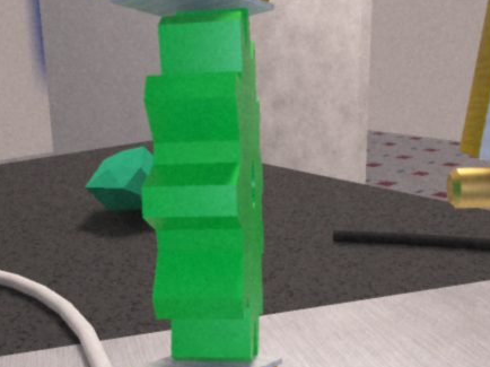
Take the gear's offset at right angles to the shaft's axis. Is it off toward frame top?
Yes

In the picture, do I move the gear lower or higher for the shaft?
Move it lower in the picture.
